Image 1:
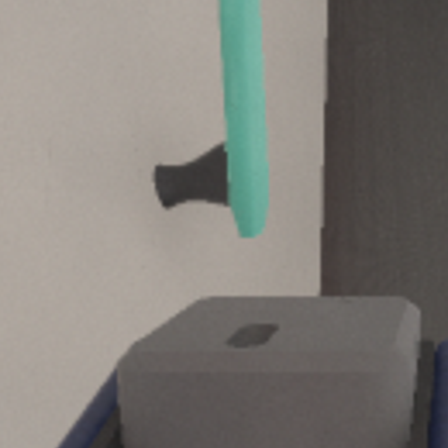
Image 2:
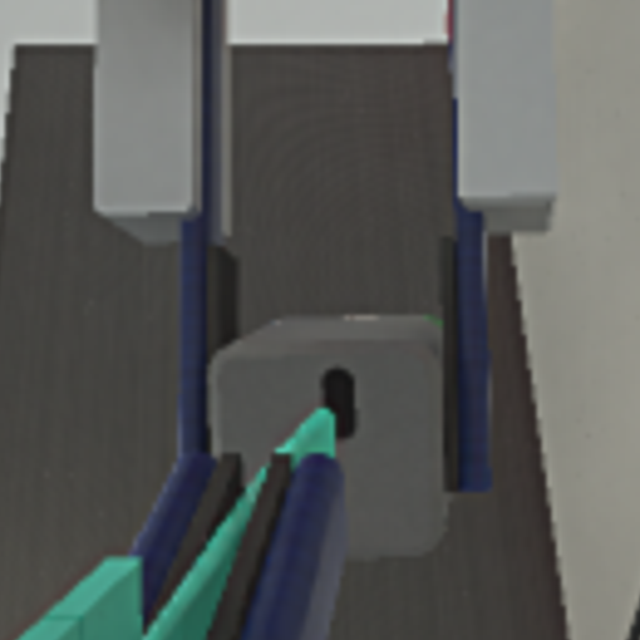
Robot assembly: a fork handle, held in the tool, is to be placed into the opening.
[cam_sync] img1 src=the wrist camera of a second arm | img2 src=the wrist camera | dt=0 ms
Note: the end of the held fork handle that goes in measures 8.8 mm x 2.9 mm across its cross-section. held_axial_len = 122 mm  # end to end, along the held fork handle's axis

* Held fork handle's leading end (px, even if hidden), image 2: (327, 436)

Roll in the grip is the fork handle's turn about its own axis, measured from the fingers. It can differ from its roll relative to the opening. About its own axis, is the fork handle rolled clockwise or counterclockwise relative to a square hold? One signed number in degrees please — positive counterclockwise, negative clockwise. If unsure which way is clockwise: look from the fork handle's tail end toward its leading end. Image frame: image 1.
0
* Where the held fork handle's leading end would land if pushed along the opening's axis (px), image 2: (339, 420)
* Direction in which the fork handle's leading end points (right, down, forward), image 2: [0.01, -0.13, 0.99]

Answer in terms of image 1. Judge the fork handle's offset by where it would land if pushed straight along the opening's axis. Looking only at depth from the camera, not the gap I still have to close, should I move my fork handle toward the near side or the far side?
Toward the near side.

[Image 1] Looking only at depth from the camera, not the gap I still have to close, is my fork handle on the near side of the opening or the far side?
It's on the far side.
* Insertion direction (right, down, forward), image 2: [0.01, -0.13, 0.99]
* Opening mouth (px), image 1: (252, 334)

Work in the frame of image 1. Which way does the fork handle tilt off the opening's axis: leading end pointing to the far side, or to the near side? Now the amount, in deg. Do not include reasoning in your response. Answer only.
0°
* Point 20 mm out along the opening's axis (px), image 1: (243, 165)
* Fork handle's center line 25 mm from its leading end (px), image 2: (294, 480)
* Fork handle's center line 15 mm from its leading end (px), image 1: (245, 105)
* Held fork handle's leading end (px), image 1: (252, 235)
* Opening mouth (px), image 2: (338, 404)
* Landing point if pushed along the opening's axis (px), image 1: (257, 330)
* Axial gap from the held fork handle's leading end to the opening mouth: 11.6 mm

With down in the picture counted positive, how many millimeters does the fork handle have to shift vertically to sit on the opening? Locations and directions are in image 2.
-2.3 mm

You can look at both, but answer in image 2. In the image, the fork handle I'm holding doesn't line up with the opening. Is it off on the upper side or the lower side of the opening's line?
lower
